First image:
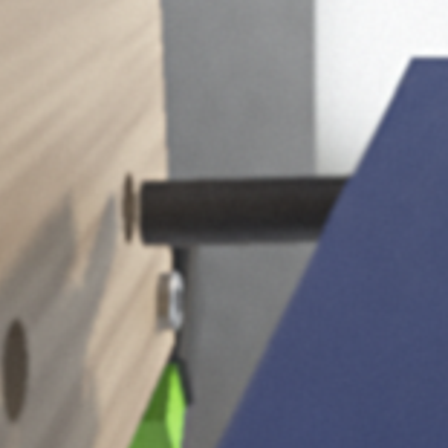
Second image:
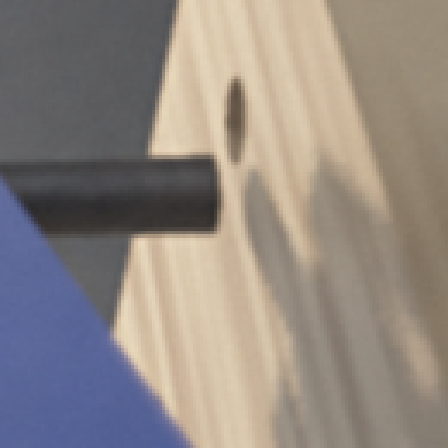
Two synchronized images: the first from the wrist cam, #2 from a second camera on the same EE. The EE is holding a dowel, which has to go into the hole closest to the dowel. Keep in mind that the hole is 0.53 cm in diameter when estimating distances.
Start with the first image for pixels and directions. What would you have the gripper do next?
Shift the dowel 5 mm farther from the camera. Then push it straight in.
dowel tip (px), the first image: (143, 213)
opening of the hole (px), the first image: (128, 208)
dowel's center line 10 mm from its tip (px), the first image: (290, 209)
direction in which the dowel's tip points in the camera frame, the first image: [-1.00, 0.03, 0.01]
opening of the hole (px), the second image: (235, 121)
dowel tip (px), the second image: (212, 194)
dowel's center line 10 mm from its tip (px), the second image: (35, 198)
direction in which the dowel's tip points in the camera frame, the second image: [1.00, -0.03, -0.02]
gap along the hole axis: 2 mm
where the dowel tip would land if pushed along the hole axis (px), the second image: (247, 194)
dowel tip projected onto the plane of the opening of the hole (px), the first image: (115, 213)
